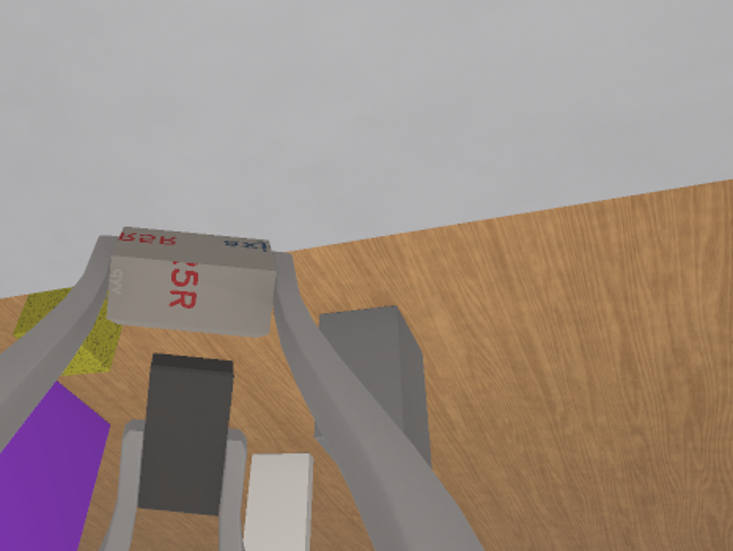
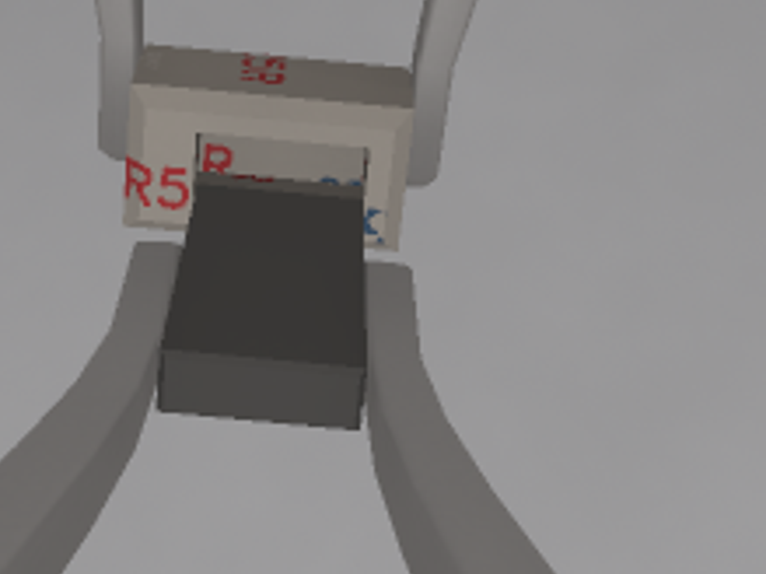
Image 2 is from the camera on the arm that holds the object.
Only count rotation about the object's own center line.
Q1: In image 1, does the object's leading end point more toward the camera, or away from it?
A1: toward
